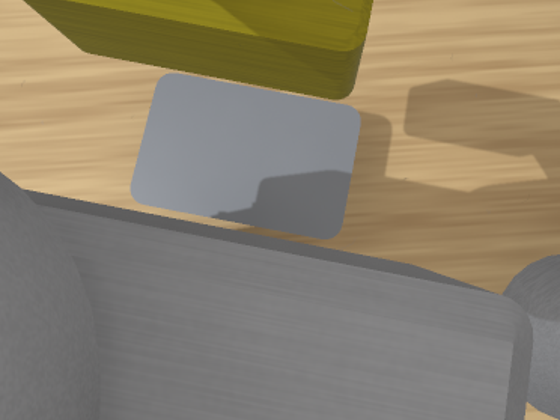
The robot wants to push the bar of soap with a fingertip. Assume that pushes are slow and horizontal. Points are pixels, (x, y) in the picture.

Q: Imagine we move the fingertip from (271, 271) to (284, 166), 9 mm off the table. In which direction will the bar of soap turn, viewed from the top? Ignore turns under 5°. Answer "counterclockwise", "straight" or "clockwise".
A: counterclockwise
